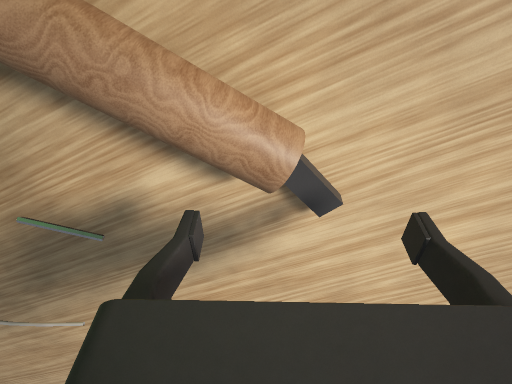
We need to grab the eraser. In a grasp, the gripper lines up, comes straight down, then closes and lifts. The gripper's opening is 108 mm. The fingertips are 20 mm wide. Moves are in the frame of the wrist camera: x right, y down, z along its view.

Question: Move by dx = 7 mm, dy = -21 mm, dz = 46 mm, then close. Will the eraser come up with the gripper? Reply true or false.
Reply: true

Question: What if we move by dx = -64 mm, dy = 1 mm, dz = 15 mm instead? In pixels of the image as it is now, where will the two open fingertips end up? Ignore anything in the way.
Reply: (98, 223) and (282, 225)

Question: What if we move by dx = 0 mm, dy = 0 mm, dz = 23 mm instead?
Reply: (208, 219) and (387, 221)

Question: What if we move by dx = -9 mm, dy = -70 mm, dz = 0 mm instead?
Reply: (186, 92) and (389, 92)

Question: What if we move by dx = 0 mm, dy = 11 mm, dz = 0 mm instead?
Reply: (202, 244) and (406, 247)
